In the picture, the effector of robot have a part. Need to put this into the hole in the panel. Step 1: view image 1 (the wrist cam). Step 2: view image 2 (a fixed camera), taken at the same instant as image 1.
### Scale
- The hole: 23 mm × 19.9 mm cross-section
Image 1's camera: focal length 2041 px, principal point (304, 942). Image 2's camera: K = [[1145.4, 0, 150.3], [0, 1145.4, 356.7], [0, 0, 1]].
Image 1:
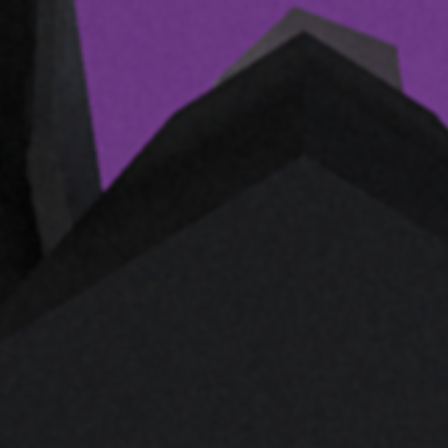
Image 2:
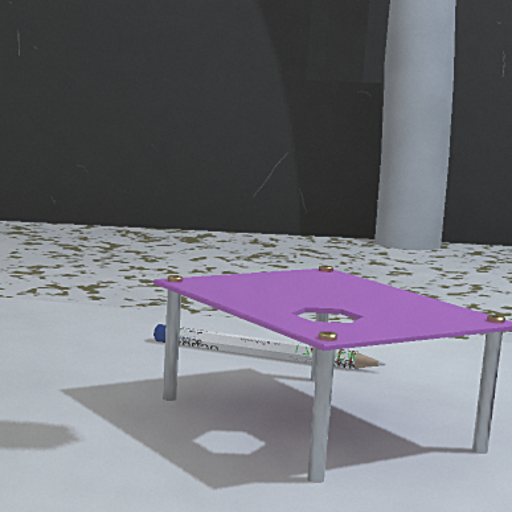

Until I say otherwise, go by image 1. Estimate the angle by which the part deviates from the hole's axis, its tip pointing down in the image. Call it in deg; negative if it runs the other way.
0.0
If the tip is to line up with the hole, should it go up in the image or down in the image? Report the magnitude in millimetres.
0 mm
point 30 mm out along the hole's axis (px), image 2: (335, 219)
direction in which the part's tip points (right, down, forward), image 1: [0.00, -0.43, 0.90]
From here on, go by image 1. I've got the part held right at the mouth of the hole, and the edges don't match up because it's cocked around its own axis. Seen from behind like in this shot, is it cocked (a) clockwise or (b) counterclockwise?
a
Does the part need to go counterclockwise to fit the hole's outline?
Yes
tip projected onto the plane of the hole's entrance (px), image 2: (324, 315)
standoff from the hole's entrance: 71 mm
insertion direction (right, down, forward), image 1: [0.00, -0.43, 0.90]
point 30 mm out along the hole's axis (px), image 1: (315, 143)
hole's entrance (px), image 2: (327, 314)
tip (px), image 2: (344, 80)
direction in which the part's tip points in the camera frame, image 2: [-0.04, 0.97, 0.26]
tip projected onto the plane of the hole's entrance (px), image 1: (304, 125)
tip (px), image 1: (304, 191)
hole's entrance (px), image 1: (314, 121)
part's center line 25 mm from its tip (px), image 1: (304, 230)
